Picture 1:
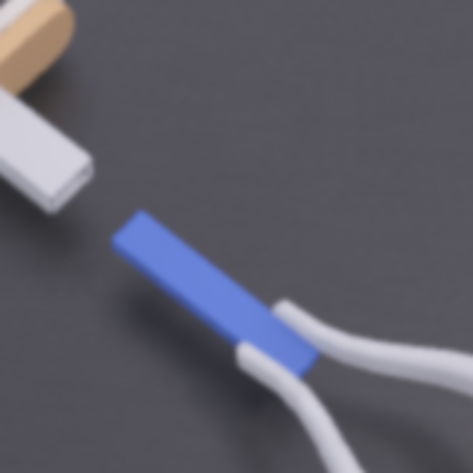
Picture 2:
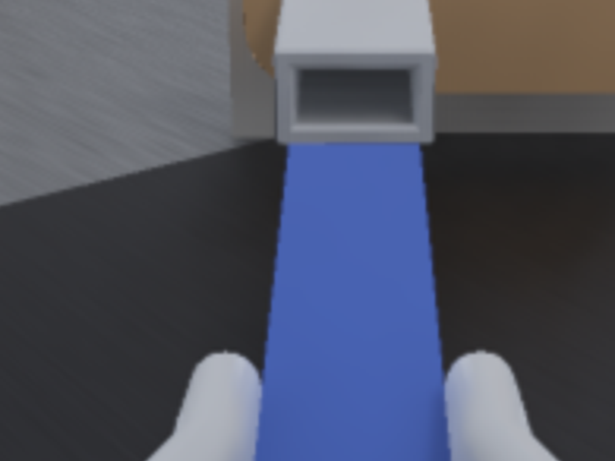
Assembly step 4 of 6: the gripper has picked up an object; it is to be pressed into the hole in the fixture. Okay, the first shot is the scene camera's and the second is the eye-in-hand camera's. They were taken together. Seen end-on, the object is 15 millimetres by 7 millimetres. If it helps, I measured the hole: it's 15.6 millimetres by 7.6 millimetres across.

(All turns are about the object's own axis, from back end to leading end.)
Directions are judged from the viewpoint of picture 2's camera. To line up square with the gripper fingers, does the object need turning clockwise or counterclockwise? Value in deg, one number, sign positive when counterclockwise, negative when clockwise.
0.0

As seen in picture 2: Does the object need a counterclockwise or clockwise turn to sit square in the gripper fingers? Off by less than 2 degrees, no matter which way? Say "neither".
neither

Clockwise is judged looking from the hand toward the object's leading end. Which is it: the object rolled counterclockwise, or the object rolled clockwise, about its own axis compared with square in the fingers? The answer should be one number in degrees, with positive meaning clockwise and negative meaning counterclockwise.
0.0
